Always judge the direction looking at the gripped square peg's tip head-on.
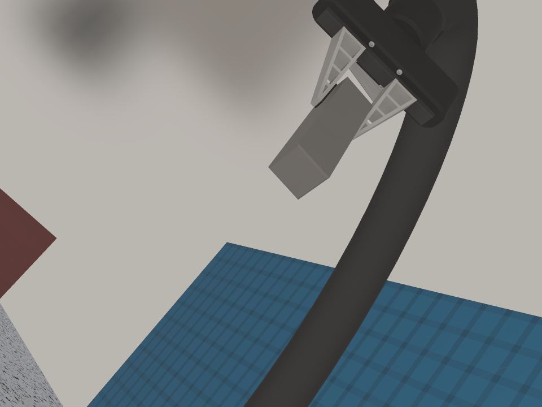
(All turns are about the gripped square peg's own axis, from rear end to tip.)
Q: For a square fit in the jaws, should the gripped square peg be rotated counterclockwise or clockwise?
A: Counterclockwise
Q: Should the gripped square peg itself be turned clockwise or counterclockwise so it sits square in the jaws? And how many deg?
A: 5 deg counterclockwise
